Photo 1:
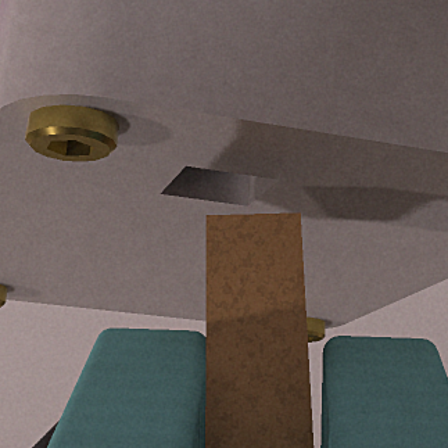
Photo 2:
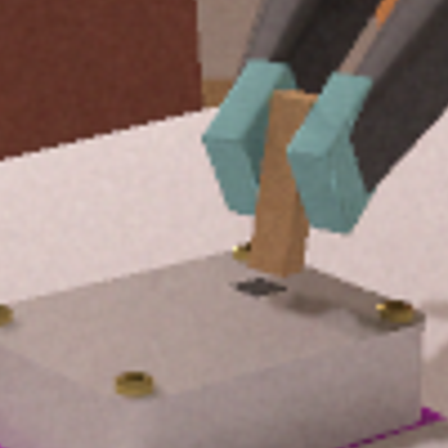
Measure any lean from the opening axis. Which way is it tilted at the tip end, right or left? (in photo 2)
left
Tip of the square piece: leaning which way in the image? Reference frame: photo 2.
Left
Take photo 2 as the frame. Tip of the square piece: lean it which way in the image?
Right
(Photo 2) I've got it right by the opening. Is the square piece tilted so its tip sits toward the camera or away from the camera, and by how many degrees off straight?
Tip toward the camera, 5°
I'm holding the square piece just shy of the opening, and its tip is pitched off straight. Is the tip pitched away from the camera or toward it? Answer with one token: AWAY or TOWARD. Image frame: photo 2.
TOWARD
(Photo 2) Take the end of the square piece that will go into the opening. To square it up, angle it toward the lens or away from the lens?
Away from the lens
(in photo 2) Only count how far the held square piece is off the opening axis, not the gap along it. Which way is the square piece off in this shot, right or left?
It's off to the right.
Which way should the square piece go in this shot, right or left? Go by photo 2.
It should go left.
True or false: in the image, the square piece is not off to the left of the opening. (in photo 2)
True
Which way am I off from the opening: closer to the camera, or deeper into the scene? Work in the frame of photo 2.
Closer to the camera.
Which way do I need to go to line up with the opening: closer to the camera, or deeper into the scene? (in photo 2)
Deeper into the scene.
